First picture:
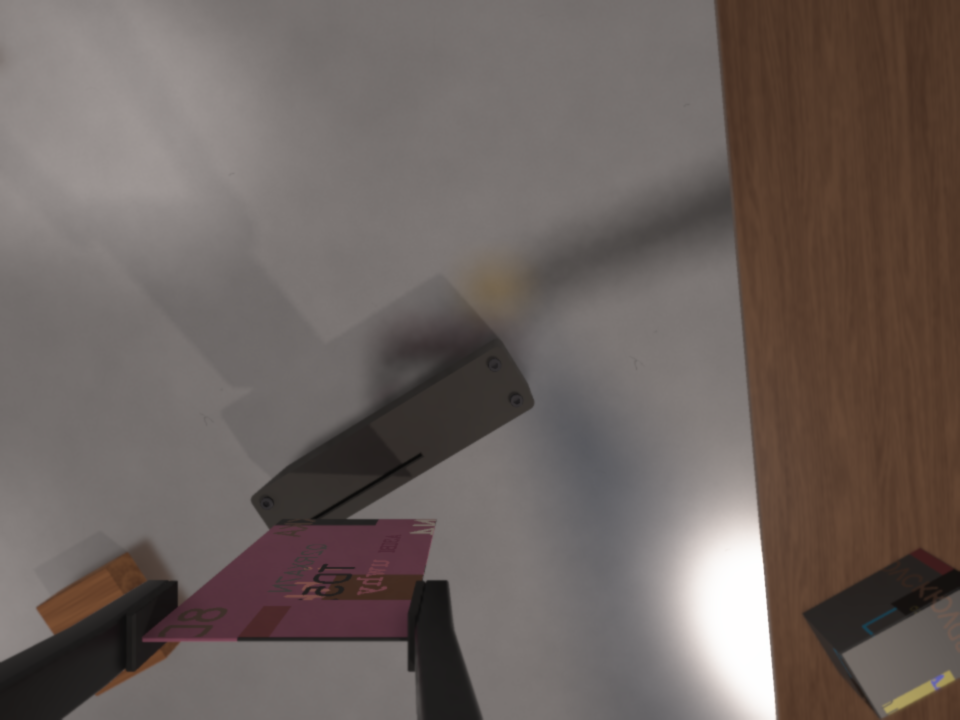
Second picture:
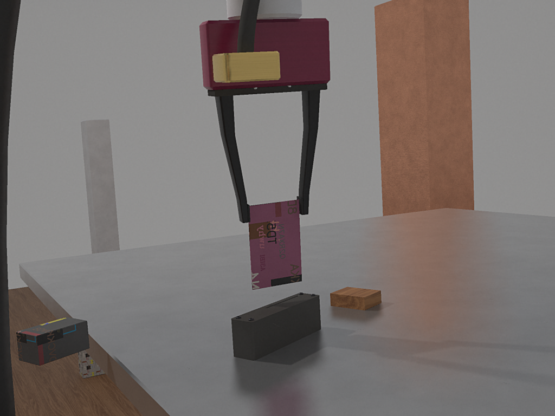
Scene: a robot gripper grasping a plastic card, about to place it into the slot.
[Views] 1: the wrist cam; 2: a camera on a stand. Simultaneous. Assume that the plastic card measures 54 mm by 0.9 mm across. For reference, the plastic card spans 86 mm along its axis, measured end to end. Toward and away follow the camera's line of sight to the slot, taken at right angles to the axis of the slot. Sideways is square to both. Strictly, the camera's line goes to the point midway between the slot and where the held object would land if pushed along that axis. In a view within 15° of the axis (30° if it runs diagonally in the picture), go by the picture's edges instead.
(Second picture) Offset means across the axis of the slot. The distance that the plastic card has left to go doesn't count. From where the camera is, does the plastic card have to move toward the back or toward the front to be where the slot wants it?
front
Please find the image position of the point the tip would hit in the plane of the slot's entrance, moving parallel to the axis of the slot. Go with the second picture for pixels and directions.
[278, 300]
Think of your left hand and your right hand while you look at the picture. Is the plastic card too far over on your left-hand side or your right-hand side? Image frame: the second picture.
It's too far over on the left-hand side.
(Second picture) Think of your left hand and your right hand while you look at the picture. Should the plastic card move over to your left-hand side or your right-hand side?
It should move over to the right-hand side.
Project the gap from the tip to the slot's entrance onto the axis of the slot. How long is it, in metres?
0.016 m
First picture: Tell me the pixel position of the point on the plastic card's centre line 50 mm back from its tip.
[321, 573]
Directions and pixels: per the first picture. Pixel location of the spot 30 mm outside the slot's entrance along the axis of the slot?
[339, 522]
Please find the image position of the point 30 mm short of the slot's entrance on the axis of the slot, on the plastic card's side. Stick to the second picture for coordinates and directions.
[281, 272]
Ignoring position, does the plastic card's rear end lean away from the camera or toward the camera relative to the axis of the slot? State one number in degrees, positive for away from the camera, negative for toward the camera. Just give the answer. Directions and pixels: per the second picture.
-7
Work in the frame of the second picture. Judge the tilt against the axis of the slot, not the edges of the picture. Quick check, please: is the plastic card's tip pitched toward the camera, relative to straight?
No
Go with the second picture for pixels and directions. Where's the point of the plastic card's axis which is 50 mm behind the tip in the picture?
[275, 237]
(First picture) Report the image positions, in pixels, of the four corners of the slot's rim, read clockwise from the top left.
[302, 523], [418, 454], [420, 457], [304, 526]
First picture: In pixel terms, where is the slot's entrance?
[360, 491]
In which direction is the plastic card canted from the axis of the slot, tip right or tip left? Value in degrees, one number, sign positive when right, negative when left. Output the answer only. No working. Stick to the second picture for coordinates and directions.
-1
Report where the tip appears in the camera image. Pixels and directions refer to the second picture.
[277, 285]
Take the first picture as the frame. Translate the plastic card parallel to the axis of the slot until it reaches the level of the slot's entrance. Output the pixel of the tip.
[369, 503]
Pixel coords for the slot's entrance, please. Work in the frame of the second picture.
[282, 301]
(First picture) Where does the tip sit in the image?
[359, 520]
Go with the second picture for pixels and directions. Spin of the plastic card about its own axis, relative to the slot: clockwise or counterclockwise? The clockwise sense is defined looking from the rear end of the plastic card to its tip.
clockwise
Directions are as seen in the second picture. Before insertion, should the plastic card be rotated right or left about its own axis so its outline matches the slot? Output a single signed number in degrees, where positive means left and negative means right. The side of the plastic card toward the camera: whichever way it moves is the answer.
-32
